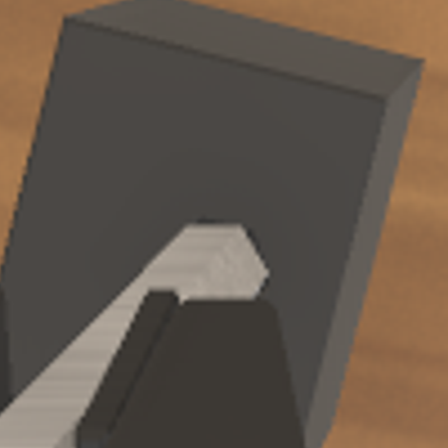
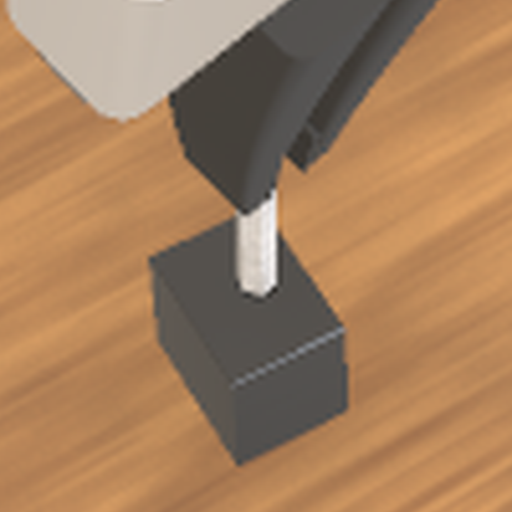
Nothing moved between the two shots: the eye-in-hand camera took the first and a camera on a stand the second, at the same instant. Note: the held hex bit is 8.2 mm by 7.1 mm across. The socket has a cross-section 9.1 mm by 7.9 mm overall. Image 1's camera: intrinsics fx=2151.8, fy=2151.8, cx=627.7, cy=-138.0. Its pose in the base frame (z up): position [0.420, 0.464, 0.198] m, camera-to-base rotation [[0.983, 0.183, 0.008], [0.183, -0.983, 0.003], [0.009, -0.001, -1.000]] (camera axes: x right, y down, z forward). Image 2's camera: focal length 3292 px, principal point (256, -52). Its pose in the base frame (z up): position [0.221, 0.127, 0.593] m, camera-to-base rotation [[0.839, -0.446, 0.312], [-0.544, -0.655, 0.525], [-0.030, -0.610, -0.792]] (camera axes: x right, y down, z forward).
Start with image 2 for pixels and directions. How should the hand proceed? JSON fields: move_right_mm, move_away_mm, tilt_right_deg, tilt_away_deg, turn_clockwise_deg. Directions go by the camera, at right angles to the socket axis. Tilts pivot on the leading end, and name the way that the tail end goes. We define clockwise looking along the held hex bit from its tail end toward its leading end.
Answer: {"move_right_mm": 0.0, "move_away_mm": -0.3, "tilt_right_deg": -1, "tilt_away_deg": 0, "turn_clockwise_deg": 14}
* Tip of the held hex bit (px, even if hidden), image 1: (215, 271)
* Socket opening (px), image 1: (213, 272)
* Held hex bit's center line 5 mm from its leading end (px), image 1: (204, 285)
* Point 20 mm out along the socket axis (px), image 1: (158, 329)
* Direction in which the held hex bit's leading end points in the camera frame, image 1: [-0.02, -0.01, 1.00]
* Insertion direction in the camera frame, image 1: [-0.01, 0.00, 1.00]
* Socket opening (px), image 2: (257, 281)
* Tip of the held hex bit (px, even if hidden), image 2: (257, 279)
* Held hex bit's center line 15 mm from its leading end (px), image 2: (257, 239)
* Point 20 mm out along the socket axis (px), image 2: (254, 227)
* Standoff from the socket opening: 0.2 mm
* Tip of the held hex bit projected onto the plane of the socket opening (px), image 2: (257, 280)
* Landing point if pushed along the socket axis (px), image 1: (215, 270)
